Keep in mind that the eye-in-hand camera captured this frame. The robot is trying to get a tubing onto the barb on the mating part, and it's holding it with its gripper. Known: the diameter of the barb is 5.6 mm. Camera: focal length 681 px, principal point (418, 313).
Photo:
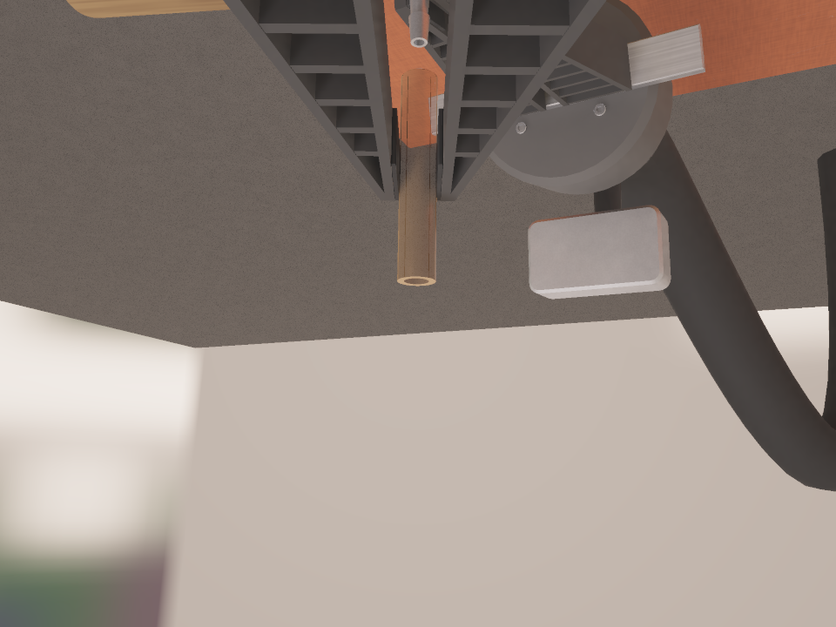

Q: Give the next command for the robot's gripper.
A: It's lined up and straight, so slide it straight on.
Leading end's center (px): (419, 77)
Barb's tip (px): (419, 42)
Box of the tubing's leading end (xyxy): [401, 67, 437, 87]
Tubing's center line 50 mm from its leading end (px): (416, 267)
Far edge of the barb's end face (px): (419, 47)
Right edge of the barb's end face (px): (427, 42)
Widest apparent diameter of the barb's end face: 17 px
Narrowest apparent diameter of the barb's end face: 10 px
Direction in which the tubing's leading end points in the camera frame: [0.01, -0.98, 0.20]

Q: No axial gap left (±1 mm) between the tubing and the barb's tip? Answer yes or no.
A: No
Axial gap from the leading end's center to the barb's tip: 9.9 mm
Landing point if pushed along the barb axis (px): (419, 42)
